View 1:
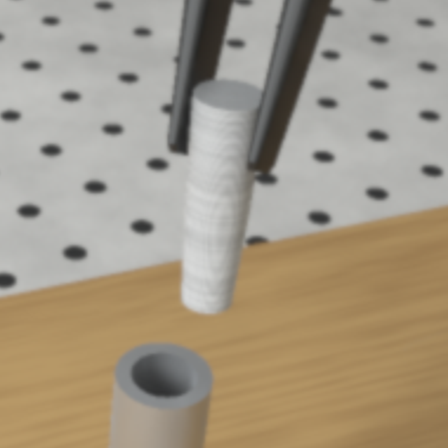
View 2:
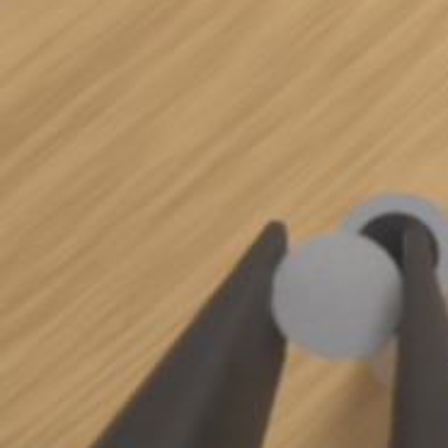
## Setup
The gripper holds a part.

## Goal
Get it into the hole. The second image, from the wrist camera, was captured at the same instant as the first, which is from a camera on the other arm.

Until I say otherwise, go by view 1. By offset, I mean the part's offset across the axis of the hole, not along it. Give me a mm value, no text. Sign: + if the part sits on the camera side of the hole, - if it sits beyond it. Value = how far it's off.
-9.8
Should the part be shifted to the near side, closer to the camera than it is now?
Yes
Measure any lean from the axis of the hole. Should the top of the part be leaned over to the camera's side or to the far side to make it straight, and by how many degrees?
To the camera's side, 6 degrees.
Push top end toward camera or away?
toward
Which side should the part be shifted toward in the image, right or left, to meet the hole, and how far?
Left, 6.5 mm
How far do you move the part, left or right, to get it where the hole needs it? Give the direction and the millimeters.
6.5 mm left
